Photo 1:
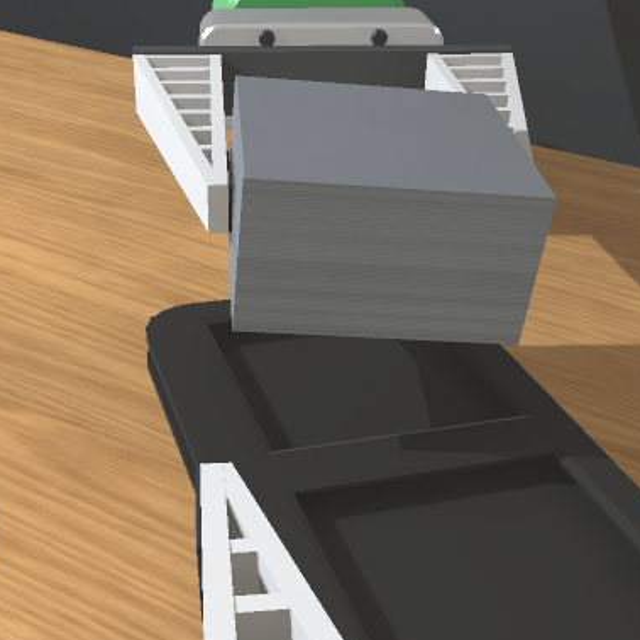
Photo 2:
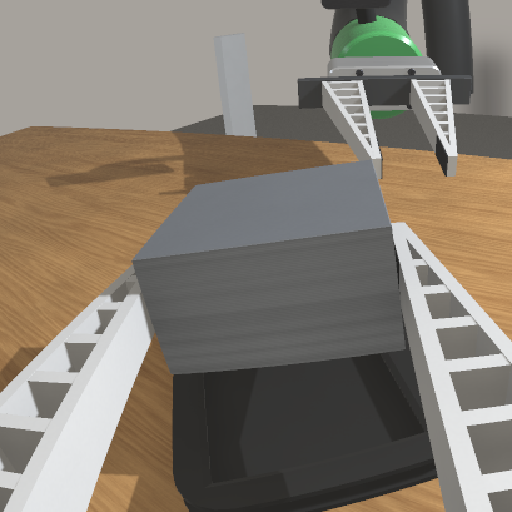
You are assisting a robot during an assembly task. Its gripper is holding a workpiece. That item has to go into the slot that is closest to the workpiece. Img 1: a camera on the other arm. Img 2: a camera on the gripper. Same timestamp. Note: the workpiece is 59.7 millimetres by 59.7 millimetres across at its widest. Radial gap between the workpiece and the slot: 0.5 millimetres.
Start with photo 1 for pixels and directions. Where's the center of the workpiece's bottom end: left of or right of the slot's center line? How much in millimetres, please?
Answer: Left, 0.8 mm
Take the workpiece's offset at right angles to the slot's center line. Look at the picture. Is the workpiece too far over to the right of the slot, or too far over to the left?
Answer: left
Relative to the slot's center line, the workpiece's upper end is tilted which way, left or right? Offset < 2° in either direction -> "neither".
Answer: Right
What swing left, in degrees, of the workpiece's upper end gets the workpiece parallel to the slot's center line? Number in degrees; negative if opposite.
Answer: +3.1
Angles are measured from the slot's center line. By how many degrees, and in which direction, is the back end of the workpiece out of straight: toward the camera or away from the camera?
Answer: 1.8°, toward the camera
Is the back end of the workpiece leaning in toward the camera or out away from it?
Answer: toward
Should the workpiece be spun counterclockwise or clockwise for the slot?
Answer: Counterclockwise
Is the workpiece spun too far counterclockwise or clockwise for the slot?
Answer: Clockwise
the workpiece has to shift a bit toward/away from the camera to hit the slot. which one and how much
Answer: away, 6.2 mm
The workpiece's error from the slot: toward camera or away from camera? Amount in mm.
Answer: Toward camera, 6.2 mm.
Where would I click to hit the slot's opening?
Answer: (354,363)
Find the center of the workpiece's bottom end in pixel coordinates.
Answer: (359,270)
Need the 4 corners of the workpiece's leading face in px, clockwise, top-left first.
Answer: (226,208), (460,222), (518,345), (232,331)
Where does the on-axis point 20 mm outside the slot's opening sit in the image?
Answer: (361,290)
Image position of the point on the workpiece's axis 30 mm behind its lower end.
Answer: (378,142)
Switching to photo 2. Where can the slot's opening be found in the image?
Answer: (298,389)
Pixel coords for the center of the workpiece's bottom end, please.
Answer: (291,305)
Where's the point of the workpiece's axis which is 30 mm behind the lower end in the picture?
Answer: (272,210)
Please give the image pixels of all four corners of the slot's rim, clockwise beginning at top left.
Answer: (201,353), (362,319), (425,429), (210,481)
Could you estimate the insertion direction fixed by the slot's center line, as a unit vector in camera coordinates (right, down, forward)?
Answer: [0.06, 0.93, 0.37]
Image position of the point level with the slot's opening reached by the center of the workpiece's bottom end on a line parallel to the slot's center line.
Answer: (304,377)
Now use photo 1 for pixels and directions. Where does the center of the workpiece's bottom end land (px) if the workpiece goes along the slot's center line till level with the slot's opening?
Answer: (350,376)
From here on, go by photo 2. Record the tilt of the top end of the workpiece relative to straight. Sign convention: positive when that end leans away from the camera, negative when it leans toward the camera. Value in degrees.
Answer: 2.7°
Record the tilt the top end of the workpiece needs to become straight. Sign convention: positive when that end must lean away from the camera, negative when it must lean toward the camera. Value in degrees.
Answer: -2.7°
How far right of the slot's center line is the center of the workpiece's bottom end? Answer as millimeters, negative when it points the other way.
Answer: +2.8
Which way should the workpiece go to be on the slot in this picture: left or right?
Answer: left
